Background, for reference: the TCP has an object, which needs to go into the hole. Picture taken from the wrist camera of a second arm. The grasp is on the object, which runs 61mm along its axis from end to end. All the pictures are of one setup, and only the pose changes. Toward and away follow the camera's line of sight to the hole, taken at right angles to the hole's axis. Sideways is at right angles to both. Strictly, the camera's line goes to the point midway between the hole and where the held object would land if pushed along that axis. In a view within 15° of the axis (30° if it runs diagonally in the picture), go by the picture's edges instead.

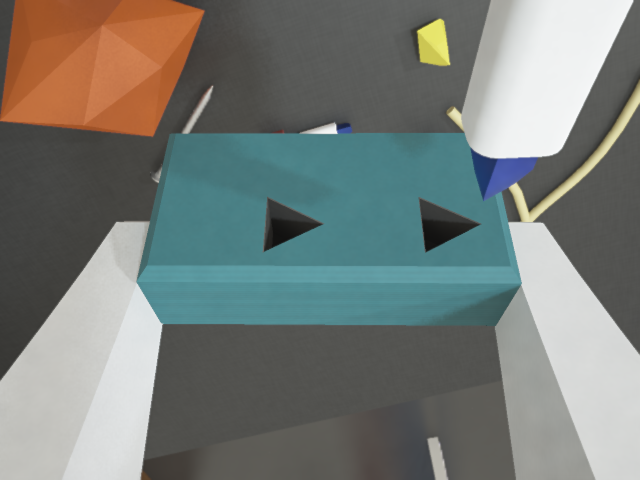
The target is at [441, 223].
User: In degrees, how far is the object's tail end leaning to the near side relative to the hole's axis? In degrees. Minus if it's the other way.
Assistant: -2.3

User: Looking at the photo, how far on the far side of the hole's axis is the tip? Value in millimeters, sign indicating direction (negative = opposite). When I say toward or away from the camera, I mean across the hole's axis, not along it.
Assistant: -0.7

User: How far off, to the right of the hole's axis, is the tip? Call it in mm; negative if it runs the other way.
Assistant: 4.5
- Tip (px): [490, 185]
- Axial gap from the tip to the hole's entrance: 11.8 mm

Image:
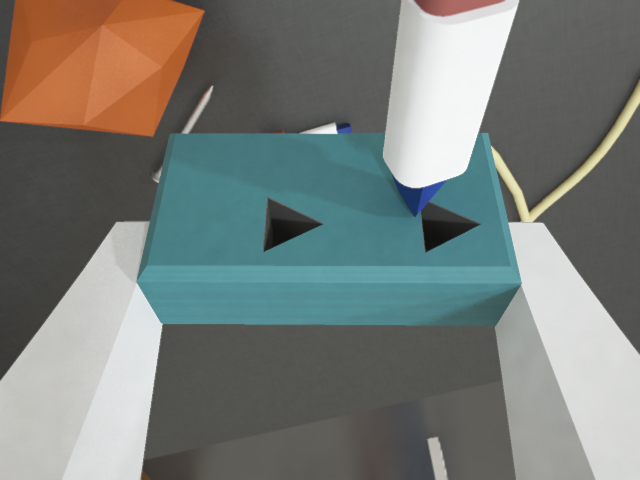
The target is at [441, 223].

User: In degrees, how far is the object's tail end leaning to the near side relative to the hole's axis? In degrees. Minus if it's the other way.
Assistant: -1.2

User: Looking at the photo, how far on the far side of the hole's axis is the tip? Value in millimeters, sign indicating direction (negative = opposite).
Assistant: 2.7

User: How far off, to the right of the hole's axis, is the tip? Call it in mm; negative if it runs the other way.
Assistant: -4.6
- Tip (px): [415, 202]
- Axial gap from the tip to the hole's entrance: 0.2 mm

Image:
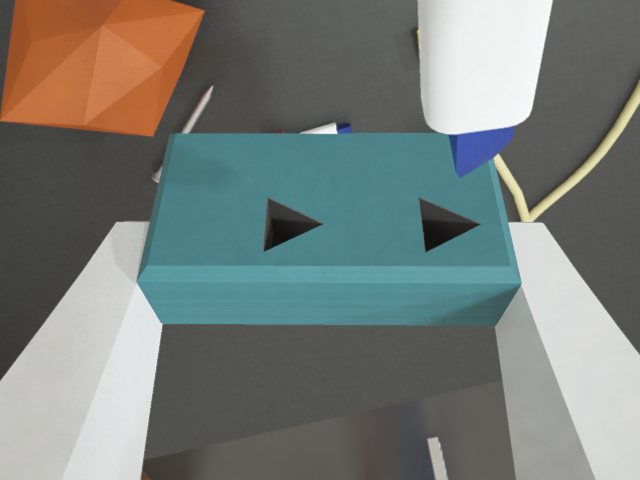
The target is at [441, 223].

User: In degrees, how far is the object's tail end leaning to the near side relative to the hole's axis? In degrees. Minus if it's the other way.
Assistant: 4.0

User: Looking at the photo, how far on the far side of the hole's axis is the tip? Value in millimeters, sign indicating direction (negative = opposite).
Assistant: -2.5

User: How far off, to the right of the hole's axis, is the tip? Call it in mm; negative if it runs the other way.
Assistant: 1.0
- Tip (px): [469, 159]
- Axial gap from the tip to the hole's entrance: 17.1 mm

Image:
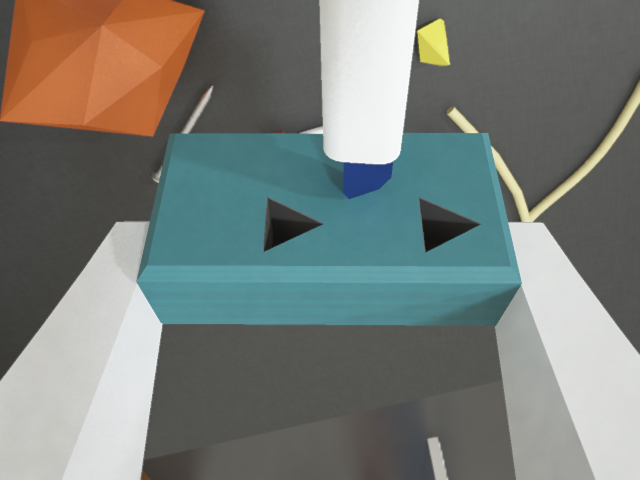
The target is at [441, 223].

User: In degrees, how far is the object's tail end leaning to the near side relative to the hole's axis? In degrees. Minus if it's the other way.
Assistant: -4.2

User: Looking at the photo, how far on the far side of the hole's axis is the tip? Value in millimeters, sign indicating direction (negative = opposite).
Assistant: 3.9

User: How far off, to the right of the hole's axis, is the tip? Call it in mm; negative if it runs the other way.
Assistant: -13.2
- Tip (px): [360, 187]
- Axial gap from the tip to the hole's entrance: 0.4 mm

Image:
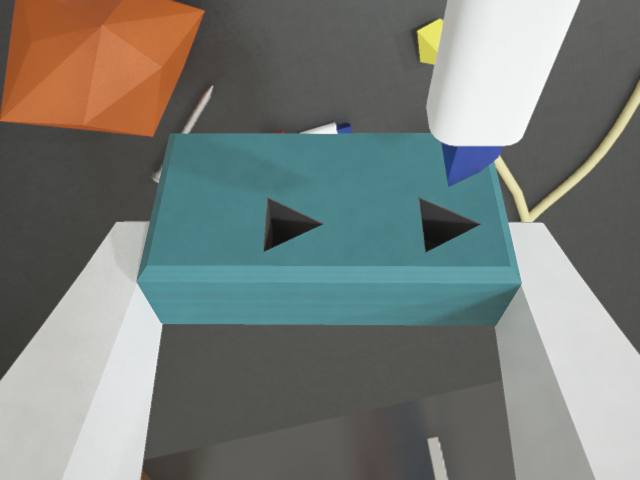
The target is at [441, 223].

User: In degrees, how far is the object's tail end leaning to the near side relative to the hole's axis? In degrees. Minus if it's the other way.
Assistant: 0.0

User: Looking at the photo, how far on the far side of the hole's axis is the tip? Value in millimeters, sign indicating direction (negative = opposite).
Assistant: 0.0

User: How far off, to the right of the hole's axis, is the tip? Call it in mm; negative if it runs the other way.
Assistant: 0.0
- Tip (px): [457, 171]
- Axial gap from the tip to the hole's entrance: 11.8 mm
